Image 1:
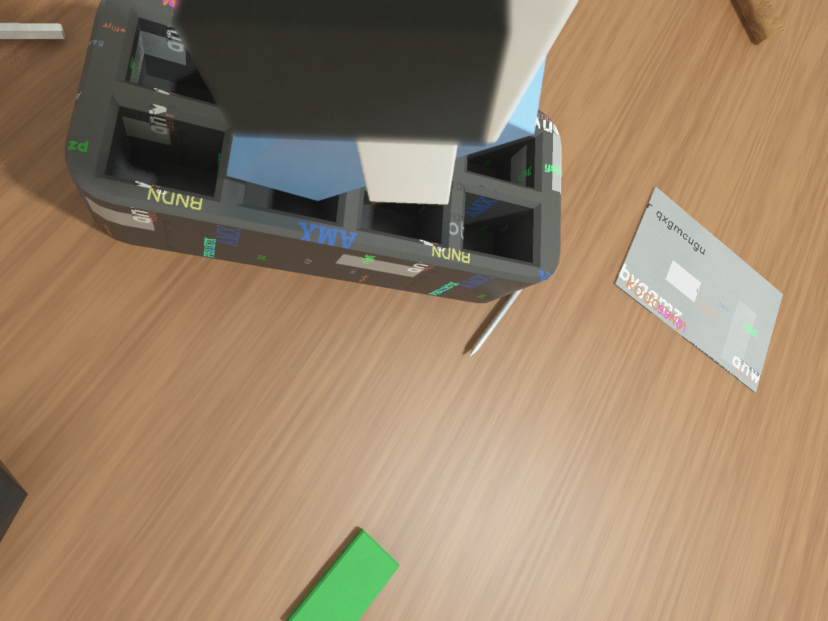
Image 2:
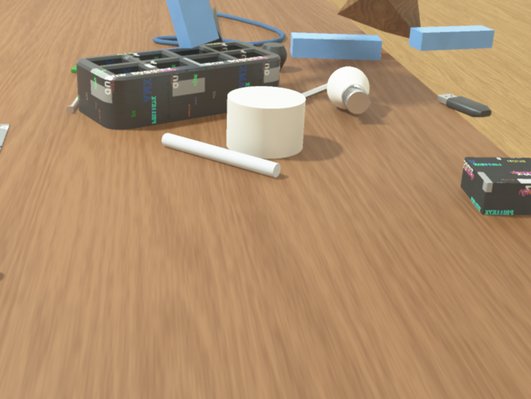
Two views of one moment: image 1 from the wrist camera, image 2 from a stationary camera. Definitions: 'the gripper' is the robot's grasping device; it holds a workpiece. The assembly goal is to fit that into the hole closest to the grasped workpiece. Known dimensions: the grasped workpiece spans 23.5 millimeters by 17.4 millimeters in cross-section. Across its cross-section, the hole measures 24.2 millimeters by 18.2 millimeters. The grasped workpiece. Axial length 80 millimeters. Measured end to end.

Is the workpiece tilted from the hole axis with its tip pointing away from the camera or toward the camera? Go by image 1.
away

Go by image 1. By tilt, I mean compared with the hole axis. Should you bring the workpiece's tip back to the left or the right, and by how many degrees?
The right, 14°

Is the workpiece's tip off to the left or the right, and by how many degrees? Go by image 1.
The left, 14°

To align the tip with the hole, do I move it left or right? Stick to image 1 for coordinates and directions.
right

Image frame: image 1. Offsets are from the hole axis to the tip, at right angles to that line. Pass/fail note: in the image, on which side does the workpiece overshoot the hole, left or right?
Left

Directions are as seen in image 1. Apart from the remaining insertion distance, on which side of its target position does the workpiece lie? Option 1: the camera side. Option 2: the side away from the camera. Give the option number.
2

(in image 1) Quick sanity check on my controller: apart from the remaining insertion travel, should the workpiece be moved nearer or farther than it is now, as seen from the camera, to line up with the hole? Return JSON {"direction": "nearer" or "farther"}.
{"direction": "nearer"}
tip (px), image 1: [279, 154]
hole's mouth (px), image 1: [296, 178]
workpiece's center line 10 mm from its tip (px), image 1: [293, 147]
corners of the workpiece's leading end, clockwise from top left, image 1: [238, 104], [328, 136], [317, 200], [226, 175]
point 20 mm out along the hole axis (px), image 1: [310, 143]
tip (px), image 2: [199, 43]
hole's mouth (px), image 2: [191, 50]
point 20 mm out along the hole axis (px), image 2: [191, 22]
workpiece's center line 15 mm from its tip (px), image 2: [193, 22]
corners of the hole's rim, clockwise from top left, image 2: [169, 49], [199, 46], [212, 51], [182, 55]
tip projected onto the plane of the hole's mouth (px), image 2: [199, 51]
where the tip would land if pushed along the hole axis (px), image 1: [276, 164]
